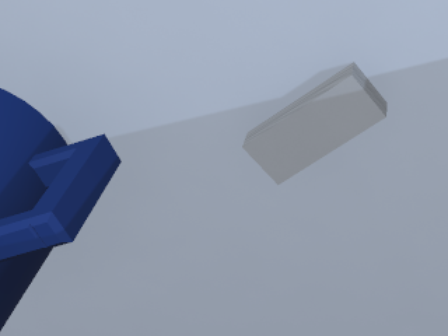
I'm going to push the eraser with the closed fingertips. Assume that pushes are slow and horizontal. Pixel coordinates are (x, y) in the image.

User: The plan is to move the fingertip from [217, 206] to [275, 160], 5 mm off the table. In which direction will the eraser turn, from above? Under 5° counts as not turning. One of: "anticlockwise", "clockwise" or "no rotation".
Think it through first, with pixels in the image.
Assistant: In the image, it goes mostly right.
The center of mass is at [315, 125].
The push's line passes through the center of mass.
Pushing right, through the center of mass, slides it with almost no turn.
Answer: no rotation
